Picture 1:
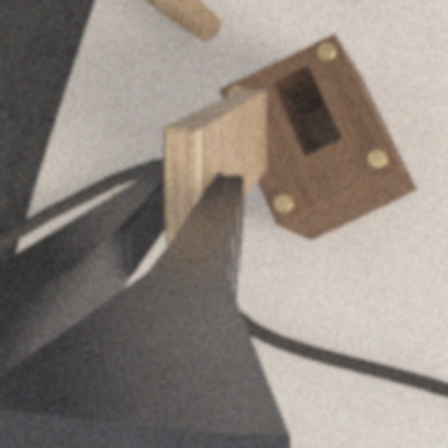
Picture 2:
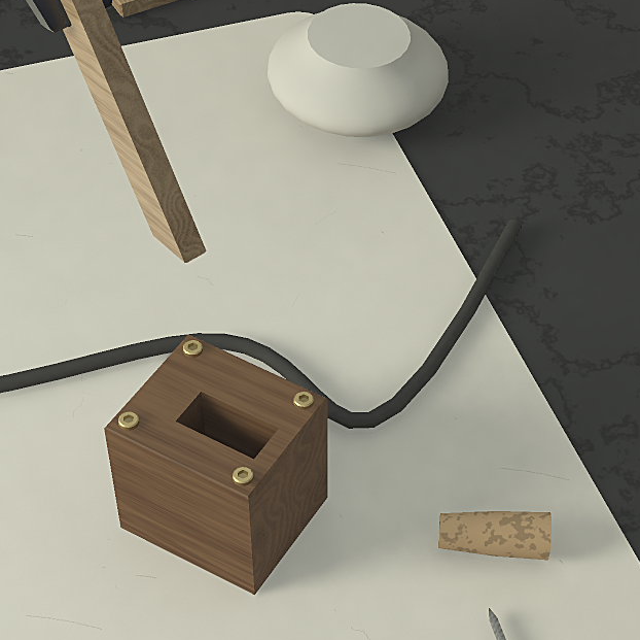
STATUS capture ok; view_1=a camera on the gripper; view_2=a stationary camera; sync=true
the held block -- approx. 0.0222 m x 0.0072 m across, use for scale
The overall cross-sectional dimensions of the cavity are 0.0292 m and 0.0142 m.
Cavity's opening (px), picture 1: (306, 110)
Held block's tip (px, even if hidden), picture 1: (253, 129)
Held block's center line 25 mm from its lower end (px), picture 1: (238, 141)
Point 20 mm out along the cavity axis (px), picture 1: (292, 96)
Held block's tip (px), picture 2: (180, 245)
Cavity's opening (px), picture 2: (227, 424)
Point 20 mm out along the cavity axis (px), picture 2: (224, 384)
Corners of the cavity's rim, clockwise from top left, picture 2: (201, 391), (278, 428), (254, 459), (175, 421)
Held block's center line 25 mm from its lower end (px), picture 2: (149, 174)
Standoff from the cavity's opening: 63.0 mm
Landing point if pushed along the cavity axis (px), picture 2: (193, 383)
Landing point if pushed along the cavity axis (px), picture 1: (304, 168)
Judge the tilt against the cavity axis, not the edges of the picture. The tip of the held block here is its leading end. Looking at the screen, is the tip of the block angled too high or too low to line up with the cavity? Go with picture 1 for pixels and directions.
Too high
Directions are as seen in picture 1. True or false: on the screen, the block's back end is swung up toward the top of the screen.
False
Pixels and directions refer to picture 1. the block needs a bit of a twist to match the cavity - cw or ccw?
ccw
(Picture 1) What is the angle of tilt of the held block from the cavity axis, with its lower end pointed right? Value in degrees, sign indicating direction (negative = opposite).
-7
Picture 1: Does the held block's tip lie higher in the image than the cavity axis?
No
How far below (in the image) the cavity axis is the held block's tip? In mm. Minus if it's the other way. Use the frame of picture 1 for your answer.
20.5
